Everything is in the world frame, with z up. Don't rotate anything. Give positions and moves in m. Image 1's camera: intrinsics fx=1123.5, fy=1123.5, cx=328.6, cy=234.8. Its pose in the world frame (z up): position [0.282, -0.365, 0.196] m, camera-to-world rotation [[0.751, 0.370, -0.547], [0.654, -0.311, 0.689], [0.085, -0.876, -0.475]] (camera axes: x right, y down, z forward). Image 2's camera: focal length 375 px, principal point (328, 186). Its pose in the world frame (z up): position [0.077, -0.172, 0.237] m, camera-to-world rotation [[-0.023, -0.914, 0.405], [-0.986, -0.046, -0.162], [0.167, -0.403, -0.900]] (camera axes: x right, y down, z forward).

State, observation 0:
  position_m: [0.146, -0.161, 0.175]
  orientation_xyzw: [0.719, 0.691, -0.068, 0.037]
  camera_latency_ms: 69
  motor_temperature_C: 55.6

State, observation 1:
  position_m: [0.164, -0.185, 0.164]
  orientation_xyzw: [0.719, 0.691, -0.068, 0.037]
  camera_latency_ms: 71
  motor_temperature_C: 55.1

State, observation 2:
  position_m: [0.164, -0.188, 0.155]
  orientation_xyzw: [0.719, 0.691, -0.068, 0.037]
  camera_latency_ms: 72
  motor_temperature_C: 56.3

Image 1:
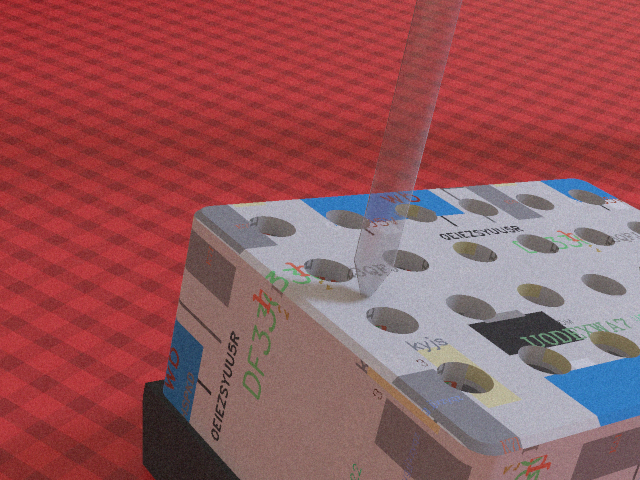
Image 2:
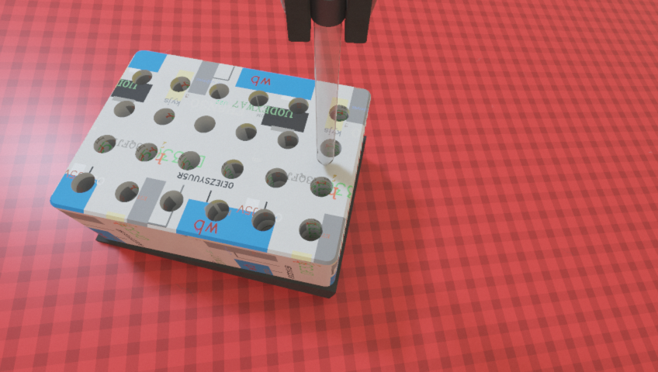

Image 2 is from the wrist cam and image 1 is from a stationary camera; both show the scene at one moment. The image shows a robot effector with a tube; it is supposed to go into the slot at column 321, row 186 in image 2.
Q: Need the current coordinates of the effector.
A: [0.164, -0.188, 0.155]
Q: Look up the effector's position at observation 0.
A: [0.146, -0.161, 0.175]
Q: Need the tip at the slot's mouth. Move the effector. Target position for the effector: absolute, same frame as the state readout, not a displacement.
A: [0.152, -0.186, 0.155]
